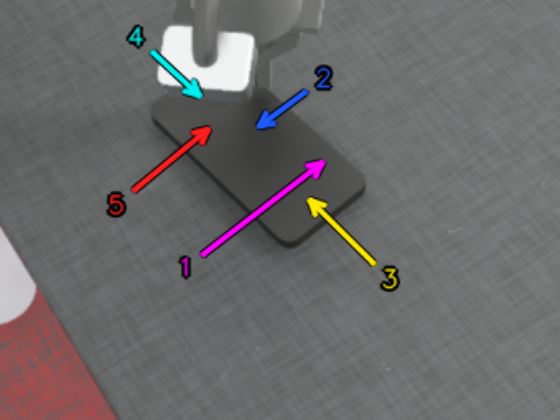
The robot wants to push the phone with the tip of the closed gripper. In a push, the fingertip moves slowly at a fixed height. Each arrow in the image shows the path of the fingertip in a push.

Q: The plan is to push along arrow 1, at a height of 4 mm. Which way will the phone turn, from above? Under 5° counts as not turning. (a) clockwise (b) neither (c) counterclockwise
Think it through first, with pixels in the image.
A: The push goes from (203, 254) to (321, 163).
In the image, it goes mostly right.
The center of mass is at (256, 148).
The push's line passes below the center of mass.
Pushing right, below the center of mass, turns it counterclockwise.
Answer: c
